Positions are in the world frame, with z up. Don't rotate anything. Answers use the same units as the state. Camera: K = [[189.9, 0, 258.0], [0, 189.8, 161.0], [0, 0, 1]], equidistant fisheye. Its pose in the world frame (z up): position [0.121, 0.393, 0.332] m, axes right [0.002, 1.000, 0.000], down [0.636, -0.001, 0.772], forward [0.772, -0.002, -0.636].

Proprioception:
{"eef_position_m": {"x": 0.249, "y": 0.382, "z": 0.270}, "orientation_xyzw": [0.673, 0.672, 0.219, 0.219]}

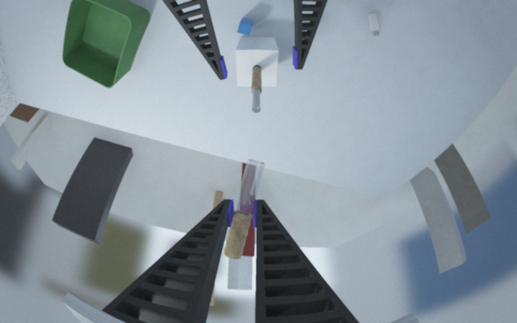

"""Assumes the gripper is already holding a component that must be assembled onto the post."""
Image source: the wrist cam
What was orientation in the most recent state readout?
[0.673, 0.672, 0.219, 0.219]

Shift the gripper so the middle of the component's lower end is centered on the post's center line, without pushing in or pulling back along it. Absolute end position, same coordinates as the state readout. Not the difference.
{"x": 0.246, "y": 0.381, "z": 0.270}
